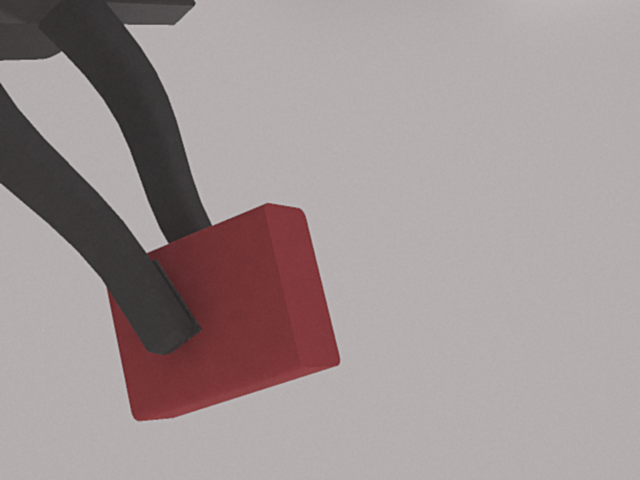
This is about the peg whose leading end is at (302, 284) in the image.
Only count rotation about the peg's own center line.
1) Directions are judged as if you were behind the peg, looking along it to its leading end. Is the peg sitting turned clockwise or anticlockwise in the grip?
Anticlockwise
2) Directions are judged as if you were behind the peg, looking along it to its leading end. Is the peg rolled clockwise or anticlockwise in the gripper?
Anticlockwise
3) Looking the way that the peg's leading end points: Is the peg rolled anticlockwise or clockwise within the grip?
Anticlockwise
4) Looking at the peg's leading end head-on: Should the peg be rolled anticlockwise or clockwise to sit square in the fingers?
Anticlockwise
